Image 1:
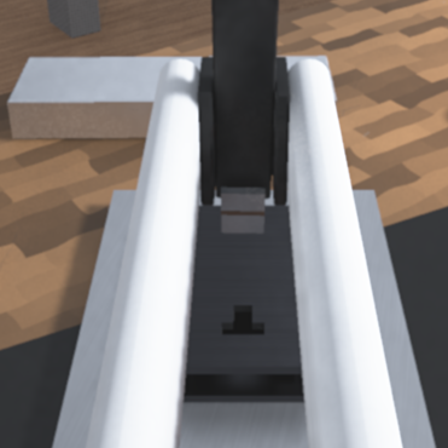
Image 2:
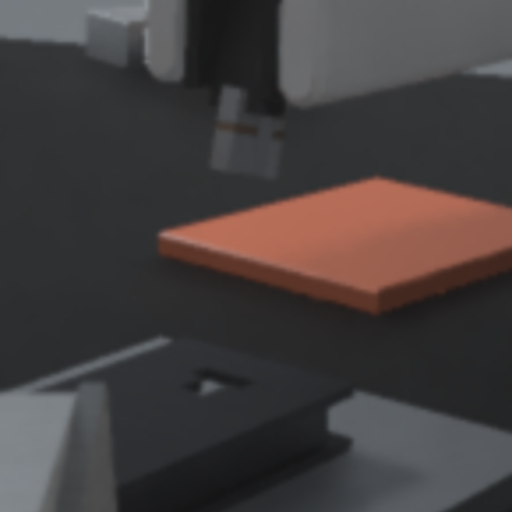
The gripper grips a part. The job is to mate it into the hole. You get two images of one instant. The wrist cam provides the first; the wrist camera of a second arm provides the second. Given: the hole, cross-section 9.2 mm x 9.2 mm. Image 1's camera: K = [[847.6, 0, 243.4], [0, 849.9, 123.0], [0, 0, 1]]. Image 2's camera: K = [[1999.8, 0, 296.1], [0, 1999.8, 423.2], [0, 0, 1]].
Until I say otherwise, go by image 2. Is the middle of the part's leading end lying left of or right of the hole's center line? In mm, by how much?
right, 2 mm
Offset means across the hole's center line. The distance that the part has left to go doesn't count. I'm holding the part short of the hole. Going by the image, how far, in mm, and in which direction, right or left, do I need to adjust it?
2 mm, left
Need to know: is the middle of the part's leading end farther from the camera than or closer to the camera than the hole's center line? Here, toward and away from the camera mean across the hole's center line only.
farther
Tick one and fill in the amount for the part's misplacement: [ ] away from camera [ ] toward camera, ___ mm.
Away from camera, 3 mm
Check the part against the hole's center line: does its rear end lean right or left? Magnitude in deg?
right, 8°
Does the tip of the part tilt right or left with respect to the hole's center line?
left
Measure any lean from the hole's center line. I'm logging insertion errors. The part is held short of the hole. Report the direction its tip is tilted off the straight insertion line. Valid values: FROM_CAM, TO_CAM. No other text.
TO_CAM
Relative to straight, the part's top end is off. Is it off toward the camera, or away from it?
away
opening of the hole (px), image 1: (242, 319)
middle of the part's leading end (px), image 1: (243, 217)
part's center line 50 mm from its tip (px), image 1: (245, 5)
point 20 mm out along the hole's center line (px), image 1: (242, 245)
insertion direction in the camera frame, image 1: [0.00, 0.87, 0.49]
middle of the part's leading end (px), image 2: (235, 172)
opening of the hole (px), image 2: (211, 382)
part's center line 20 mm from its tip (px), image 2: (260, 26)
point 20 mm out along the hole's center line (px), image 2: (216, 245)
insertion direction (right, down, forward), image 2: [-0.05, 0.94, 0.35]
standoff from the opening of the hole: 30 mm
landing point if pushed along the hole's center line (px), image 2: (227, 375)
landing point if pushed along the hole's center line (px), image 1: (243, 332)
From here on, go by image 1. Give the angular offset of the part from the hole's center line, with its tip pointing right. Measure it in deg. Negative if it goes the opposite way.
0
